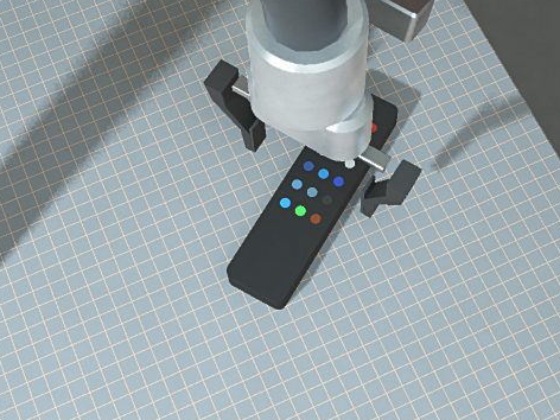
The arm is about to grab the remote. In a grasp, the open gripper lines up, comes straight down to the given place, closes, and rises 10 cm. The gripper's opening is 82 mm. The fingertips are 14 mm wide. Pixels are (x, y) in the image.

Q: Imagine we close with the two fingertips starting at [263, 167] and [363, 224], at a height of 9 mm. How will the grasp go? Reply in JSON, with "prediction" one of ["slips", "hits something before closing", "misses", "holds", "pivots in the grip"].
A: {"prediction": "holds"}
